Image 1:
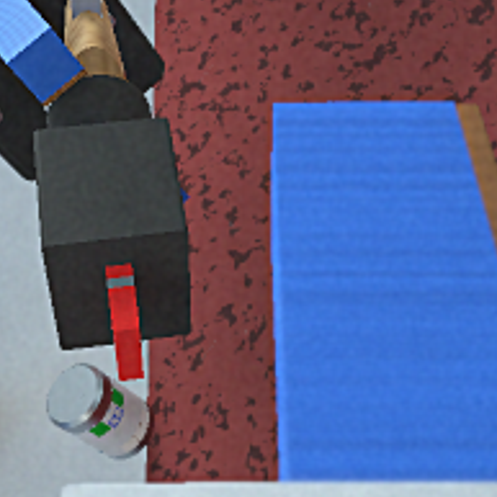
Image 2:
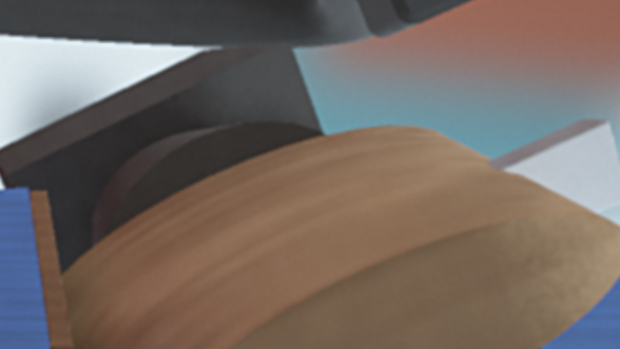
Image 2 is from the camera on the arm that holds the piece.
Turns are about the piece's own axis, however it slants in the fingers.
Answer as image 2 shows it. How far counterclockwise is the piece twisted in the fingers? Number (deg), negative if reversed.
25.5

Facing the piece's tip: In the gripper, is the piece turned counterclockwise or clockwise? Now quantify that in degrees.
25.5° clockwise

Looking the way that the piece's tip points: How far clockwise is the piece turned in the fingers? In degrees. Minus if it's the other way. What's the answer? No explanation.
-25.5
